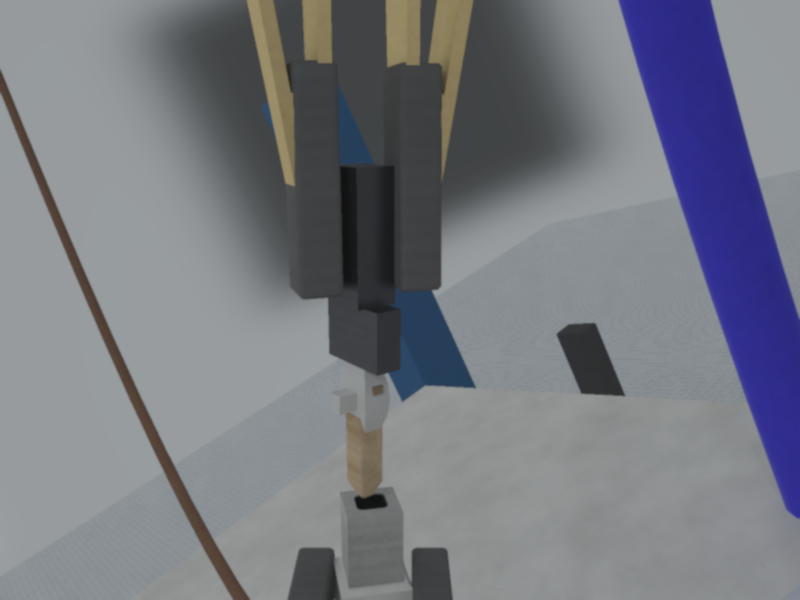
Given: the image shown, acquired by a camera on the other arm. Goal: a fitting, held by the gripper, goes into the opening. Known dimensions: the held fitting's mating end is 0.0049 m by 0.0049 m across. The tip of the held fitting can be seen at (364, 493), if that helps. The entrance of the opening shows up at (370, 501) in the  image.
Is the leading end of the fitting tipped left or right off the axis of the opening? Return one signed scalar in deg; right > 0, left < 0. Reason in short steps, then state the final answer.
Leading end at (364, 493)
50 mm back along its center line: (362, 211)
If it were straight, that would be at (359, 210)
The difference has a component of 2.9 px right
At about 6.19 px/mm, that's 2.9 / 6.19 = 0.5 mm
Its back end leans asin(0.5 / 50) = 1° that way, so its leading end points left
Answer: -1
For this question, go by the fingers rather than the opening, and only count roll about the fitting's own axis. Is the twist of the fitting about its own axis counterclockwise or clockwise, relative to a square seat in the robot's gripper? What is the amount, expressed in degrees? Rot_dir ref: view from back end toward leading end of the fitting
Counterclockwise, 20°
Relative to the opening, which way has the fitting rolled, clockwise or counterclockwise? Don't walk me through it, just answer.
Counterclockwise
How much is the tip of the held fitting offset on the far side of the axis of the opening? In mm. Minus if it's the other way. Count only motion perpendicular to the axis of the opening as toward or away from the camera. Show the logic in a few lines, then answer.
Leading end at (364, 493), opening at (370, 501)
Gap along the axis ≈ 2.2 mm
Pushed straight in, it lands at (365, 504)
Its miss has a component of 3.2 px to the near side
Scale that way ≈ 2.69 px/mm
Offset = 3.2 / 2.69 = 1.2 mm
Answer: -1.2
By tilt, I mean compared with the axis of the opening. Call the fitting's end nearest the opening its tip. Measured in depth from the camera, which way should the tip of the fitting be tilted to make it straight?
Toward the camera
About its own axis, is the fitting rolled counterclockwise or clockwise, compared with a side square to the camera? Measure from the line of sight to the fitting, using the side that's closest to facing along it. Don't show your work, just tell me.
Counterclockwise
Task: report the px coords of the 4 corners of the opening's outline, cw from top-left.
(354, 496), (382, 493), (388, 507), (358, 510)
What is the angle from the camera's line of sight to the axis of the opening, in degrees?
63°
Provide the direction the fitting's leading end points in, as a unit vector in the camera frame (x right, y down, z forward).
[0.00, 0.97, 0.24]
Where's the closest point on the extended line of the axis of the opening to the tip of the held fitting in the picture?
(370, 490)
